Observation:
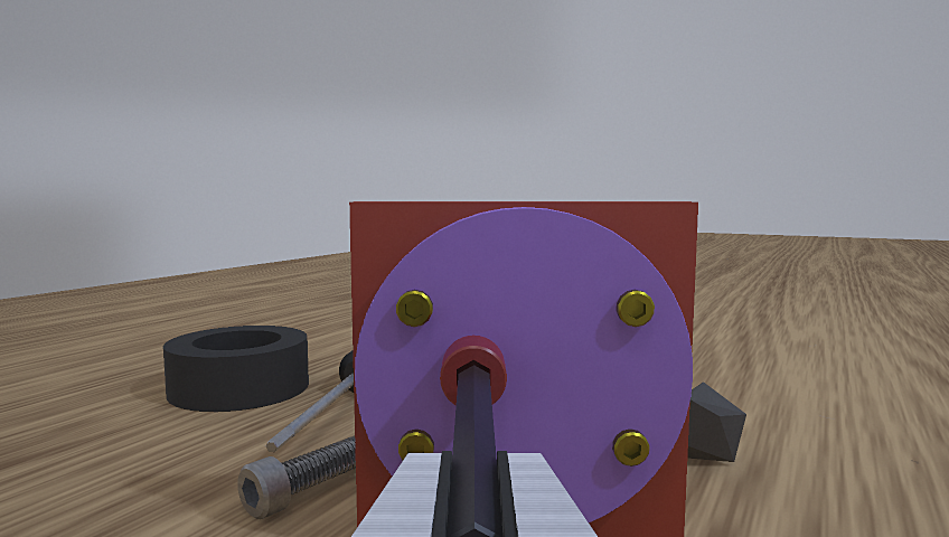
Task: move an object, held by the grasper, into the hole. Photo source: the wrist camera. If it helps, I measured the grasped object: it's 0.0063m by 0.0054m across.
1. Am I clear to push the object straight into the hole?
Yes. It's lined up and straight, so slide it straight in.
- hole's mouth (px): (473, 379)
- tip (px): (473, 381)
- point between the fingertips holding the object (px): (474, 473)
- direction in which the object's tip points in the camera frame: [0.00, -0.14, 0.99]
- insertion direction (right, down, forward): [0.00, -0.13, 0.99]
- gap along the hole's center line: 0.002 m
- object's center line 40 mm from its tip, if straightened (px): (474, 485)
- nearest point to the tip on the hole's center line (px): (473, 381)
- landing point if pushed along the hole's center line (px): (473, 378)
